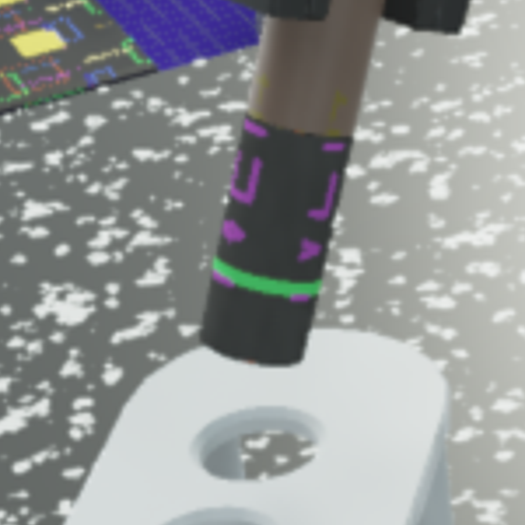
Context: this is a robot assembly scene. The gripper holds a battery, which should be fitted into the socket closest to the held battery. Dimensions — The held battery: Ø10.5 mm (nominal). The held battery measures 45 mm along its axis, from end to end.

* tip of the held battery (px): [250, 351]
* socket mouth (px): [257, 442]
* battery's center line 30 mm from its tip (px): [316, 47]
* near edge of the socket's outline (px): [262, 475]
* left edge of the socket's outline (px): [198, 451]
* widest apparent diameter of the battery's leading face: 104 px
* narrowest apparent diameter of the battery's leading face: 27 px
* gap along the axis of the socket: 10 mm
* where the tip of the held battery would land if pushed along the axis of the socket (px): [263, 439]
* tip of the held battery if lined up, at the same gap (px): [244, 354]

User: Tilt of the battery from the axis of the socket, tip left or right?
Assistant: left

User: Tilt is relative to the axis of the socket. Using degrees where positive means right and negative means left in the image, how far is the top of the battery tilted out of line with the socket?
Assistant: 20°

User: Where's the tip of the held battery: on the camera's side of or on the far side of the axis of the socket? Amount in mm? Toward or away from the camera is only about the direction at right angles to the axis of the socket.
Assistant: 0 mm

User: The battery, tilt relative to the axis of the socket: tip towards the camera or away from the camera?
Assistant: towards

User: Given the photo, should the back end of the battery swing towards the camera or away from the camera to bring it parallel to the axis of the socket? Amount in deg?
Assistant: towards, 14°
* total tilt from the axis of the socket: 24°
